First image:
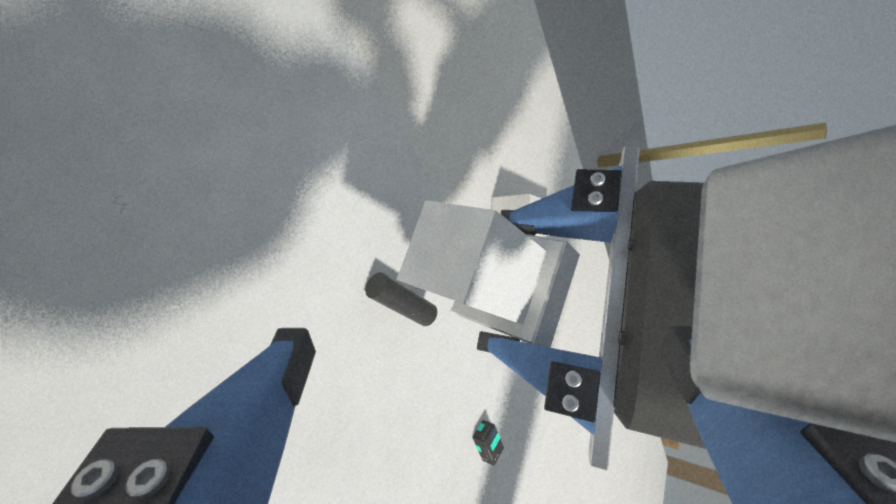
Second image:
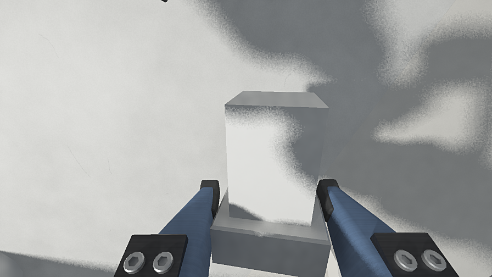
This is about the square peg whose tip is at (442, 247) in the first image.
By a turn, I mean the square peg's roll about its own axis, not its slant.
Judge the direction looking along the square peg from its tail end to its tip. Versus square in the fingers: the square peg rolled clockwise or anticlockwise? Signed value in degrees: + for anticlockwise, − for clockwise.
10
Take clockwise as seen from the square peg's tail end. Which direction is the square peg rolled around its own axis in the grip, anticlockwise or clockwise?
anticlockwise
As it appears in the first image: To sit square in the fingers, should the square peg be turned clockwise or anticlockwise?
anticlockwise
